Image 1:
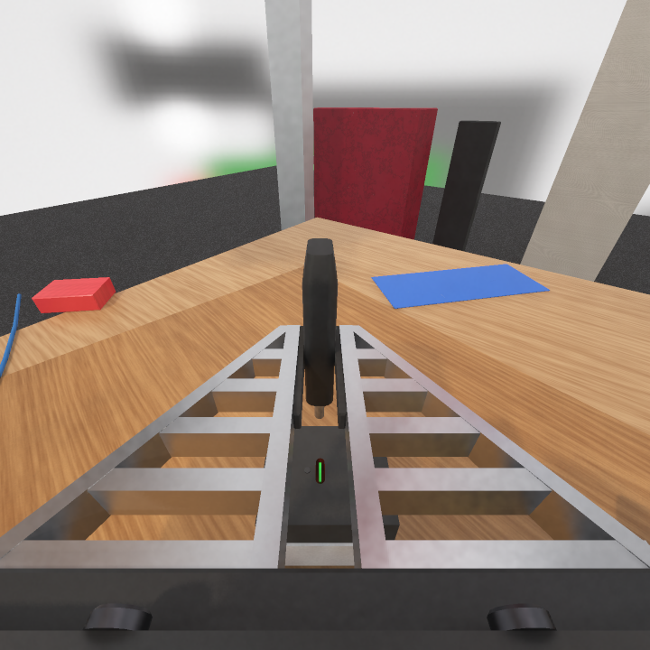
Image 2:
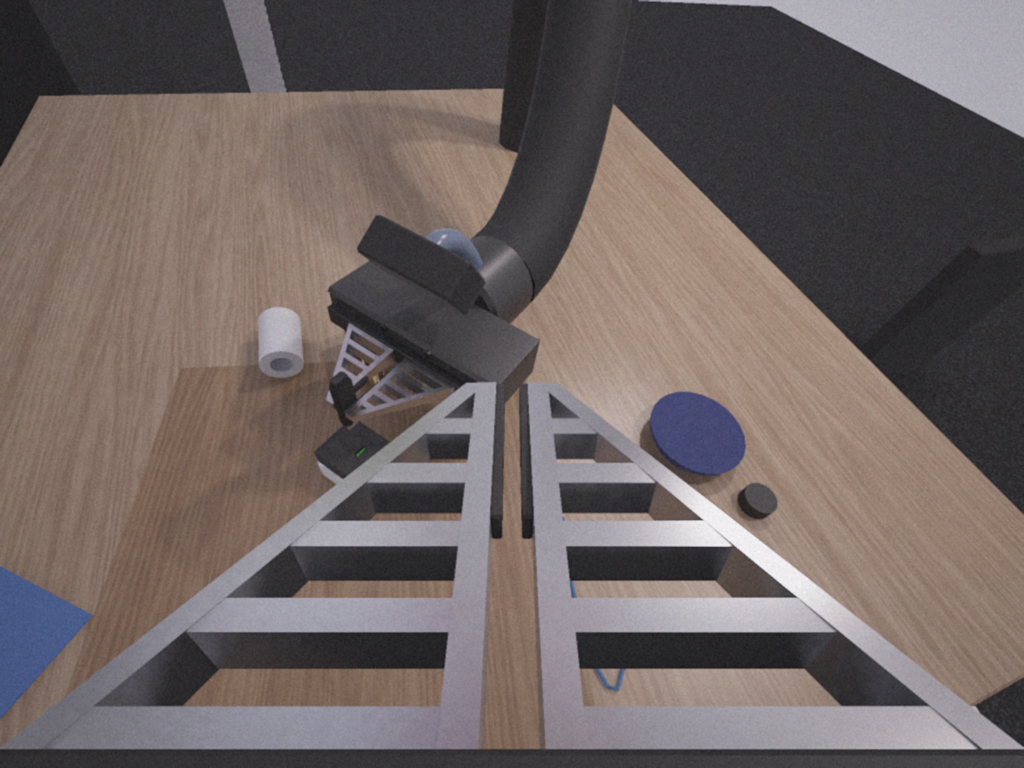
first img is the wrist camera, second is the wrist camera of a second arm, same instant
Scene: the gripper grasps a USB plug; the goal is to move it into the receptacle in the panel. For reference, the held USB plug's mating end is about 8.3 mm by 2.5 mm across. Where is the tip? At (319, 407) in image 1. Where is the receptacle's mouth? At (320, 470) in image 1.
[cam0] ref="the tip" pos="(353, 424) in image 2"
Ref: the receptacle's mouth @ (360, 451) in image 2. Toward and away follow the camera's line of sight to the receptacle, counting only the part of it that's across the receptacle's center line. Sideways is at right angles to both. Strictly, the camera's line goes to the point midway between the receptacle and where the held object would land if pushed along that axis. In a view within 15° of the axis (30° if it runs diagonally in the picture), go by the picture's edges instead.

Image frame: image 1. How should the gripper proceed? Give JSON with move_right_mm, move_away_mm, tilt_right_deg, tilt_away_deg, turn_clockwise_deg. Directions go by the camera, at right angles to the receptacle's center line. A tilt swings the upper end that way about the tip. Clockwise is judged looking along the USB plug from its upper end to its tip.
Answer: {"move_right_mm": 0.2, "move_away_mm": 0.0, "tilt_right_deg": 0, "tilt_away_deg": -1, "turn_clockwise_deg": 0}
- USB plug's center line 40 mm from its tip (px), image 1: (319, 272)
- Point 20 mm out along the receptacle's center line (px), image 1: (320, 433)
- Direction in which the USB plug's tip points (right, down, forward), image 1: [0.00, 0.82, 0.57]
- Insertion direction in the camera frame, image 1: [0.00, 0.81, 0.58]
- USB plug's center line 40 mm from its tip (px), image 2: (340, 384)
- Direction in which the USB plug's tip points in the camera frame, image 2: [-0.10, 0.60, 0.79]
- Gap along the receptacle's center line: 32 mm
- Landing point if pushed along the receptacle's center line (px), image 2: (360, 451)
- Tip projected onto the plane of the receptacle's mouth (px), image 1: (319, 470)
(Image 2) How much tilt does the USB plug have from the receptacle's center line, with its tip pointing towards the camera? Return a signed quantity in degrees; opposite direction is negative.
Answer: 0
